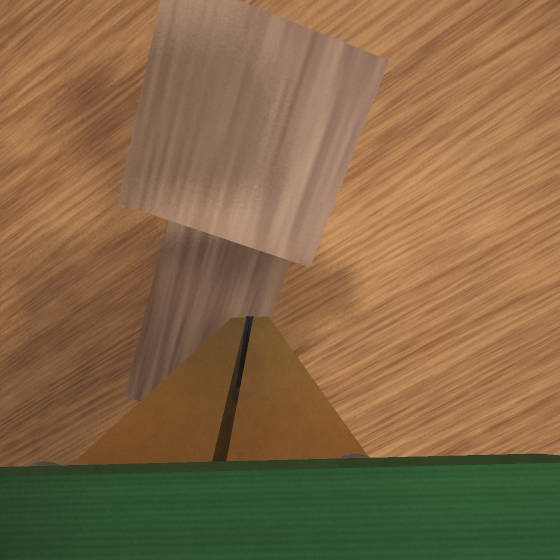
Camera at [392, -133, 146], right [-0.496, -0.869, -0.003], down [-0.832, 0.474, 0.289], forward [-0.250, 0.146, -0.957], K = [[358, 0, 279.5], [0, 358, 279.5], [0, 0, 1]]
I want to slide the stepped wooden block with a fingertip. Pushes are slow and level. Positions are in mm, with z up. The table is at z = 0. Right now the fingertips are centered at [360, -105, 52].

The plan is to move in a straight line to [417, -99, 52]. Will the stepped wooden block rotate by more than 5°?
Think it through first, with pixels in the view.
The push goes from [250, 324] to [110, 152].
In the view, it goes mostly up.
The center of mass is at [239, 204]. Projected to the push's height, it's at [226, 214].
The push's line passes left of the center of mass.
Pushing up, left of the center of mass, turns it clockwise.
Answer: Yes
